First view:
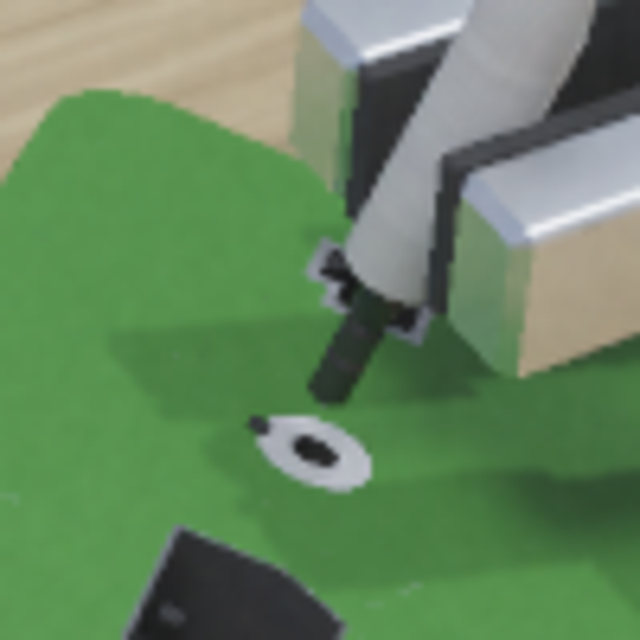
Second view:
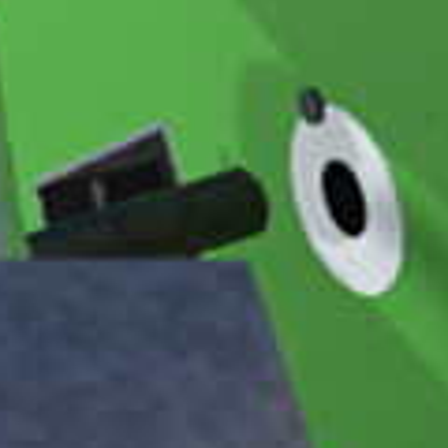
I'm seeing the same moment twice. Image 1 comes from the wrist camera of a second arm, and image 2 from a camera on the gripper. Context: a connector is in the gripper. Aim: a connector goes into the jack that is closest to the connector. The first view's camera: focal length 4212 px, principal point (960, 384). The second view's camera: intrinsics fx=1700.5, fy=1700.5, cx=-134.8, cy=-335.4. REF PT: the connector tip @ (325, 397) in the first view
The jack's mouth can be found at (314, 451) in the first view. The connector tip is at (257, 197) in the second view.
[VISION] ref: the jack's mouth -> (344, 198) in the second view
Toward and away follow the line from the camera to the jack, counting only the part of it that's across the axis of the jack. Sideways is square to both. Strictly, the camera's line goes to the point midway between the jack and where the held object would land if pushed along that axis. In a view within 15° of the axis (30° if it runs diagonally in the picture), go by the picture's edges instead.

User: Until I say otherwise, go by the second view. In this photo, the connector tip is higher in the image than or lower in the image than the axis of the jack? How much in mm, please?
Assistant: Higher, 1 mm
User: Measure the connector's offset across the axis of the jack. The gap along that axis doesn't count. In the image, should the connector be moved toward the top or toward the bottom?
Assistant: Bottom
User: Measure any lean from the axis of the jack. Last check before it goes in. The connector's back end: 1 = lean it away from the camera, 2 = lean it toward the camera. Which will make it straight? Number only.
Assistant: 2
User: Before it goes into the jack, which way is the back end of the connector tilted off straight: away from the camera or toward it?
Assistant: The back end is tilted 3° away from the camera.
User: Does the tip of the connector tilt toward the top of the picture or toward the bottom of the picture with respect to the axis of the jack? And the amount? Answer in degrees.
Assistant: Up, 4 deg
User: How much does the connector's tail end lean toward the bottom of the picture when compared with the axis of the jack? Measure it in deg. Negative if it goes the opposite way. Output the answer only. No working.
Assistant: +4
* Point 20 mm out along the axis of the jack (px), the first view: (401, 252)
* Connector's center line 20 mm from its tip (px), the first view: (427, 210)
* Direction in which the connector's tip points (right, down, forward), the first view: [-0.47, 0.73, 0.50]
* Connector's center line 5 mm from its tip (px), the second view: (171, 225)
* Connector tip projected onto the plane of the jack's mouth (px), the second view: (340, 178)
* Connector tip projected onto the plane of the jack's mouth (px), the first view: (303, 446)
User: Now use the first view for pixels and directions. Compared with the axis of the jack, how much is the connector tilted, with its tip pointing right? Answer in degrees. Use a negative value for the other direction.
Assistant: -4
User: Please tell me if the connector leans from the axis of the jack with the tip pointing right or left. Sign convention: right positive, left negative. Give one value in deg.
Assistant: -4
